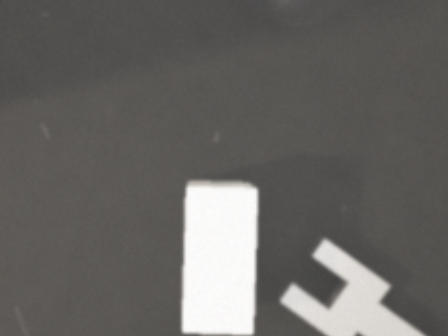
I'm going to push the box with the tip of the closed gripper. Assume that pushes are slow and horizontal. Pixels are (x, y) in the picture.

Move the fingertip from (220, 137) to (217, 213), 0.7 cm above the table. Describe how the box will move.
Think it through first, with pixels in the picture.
In the picture, it goes mostly down.
The center of mass is at (218, 251). Projected to the push's height, it's at (217, 246).
The push's line passes through the center of mass.
Pushing down, through the center of mass, slides it with almost no turn.
Answer: It slides along with almost no turn.
